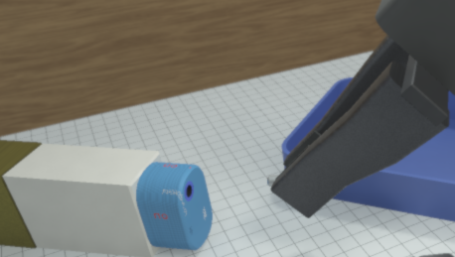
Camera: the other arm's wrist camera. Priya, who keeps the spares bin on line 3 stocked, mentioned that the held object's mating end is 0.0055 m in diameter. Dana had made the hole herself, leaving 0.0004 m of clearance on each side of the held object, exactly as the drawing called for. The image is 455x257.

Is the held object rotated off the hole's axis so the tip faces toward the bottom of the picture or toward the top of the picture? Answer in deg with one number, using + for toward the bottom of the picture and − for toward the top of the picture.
4.2
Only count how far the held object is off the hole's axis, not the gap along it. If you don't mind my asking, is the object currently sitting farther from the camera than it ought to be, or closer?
farther
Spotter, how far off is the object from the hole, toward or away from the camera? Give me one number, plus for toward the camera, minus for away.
-4.2 mm
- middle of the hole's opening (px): (189, 191)
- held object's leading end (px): (268, 180)
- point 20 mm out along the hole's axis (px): (228, 194)
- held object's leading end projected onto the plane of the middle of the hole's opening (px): (194, 175)
